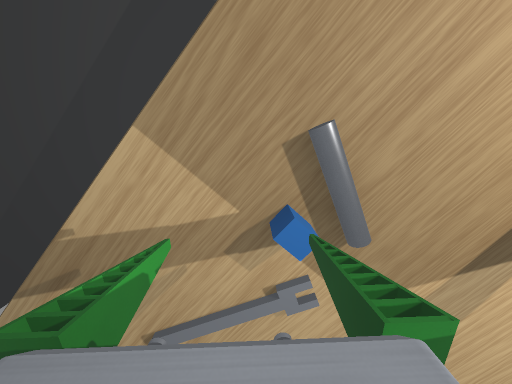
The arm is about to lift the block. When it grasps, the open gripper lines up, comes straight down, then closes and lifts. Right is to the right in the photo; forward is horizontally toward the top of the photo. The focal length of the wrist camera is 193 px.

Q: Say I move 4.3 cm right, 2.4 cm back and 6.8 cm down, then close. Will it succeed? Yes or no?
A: Yes

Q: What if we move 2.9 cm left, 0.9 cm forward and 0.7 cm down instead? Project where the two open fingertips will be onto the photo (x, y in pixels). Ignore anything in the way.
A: (133, 226) and (268, 222)
